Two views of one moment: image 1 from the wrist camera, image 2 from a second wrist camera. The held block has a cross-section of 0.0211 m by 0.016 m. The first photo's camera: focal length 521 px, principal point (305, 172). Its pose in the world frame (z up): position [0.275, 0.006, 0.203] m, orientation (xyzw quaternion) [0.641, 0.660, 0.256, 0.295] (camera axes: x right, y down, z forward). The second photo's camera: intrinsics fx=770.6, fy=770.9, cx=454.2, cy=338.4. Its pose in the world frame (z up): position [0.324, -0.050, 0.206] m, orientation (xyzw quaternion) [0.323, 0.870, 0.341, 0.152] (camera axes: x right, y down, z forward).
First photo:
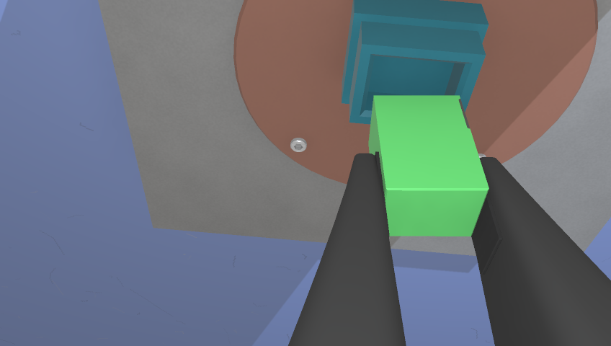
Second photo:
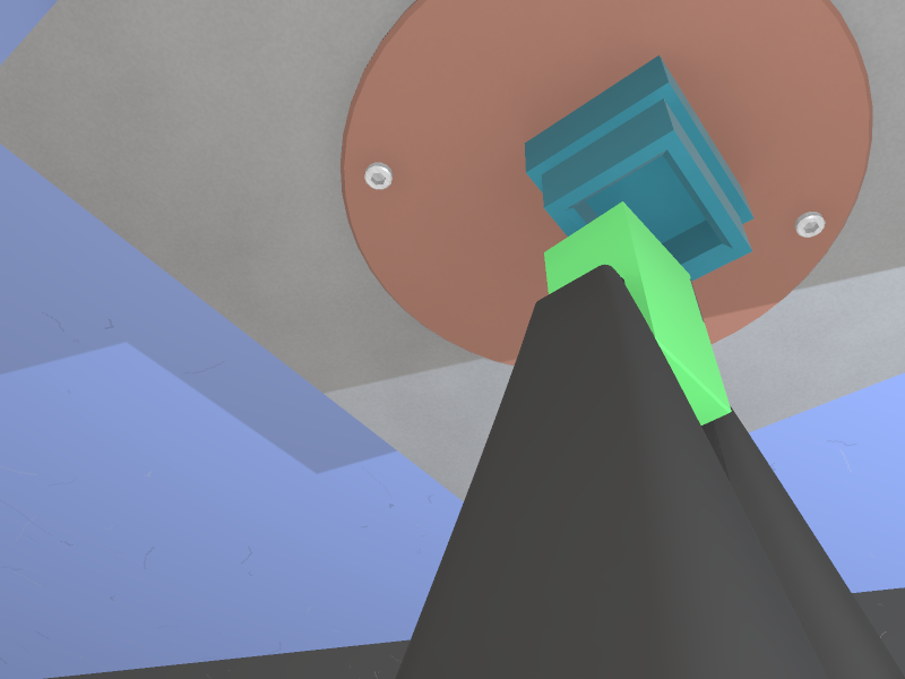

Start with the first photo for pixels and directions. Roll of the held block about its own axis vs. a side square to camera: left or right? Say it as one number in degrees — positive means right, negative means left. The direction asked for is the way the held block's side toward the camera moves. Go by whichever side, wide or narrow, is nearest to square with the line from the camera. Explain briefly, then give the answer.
Across its leading end, its midline runs from (370, 119) to (452, 119)
Square to the camera, that would run from (371, 128) to (453, 110)
So it's rolled about 17° right
Answer: 17
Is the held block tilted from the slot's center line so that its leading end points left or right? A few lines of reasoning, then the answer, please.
Leading end at (411, 119)
30 mm back along its center line: (430, 209)
If it were straight, that would be at (422, 209)
The difference has a component of 7.1 px right
At about 4.72 px/mm, that's 7.1 / 4.72 = 1.5 mm
Its tail end leans asin(1.5 / 30) = 3° that way, so its leading end points left
Answer: left
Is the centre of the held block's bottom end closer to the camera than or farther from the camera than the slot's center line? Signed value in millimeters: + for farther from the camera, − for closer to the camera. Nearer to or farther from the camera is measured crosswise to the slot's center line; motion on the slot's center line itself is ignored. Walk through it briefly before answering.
The first photo: leading end at (411, 119), slot at (413, 90)
The second photo: leading end at (617, 262), slot at (649, 229)
Let g be the gap along the axis, d the offset away from the first photo's camera, and s the offset to the right in the first photo
s ≈ -1.2 mm
In the first photo it looks 7.2 mm out along the axis: 0.61 g + 0.79 d + 0.01 s = 7.2
In the second photo it looks -6.6 mm across the axis (right is positive): -0.81 d + 0.58 s = -6.6
Solving: g = 2.4 mm, d = 7.3 mm
Answer: 7.3
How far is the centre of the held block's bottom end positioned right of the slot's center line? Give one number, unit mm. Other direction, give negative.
-1.2
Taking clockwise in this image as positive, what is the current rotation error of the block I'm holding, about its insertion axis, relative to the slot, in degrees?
-4°
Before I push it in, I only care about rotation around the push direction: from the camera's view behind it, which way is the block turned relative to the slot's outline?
Counterclockwise
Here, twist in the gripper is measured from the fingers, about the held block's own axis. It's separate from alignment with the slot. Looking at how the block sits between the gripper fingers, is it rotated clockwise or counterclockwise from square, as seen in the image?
Counterclockwise
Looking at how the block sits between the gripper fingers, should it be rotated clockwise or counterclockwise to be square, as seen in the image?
Clockwise
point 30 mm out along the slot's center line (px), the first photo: (424, 177)
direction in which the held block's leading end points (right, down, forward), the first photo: [0.01, -0.72, 0.70]
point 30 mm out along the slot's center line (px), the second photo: (678, 352)
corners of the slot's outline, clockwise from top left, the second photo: (573, 211), (663, 159), (723, 247), (637, 291)
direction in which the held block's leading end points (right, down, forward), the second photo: [0.01, -0.72, 0.70]
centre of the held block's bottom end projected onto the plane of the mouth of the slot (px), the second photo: (615, 253)
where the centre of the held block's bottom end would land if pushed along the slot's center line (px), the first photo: (411, 113)
